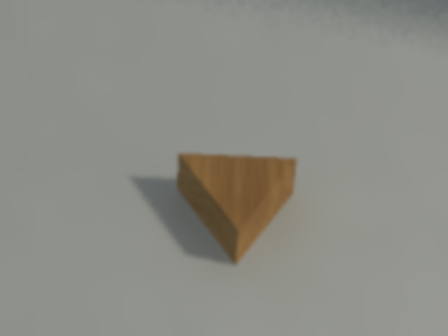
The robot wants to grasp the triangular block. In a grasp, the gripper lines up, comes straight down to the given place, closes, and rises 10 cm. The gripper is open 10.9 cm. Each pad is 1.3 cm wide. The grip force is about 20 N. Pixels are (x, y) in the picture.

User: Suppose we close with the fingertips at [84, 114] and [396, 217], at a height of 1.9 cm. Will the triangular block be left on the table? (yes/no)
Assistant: yes
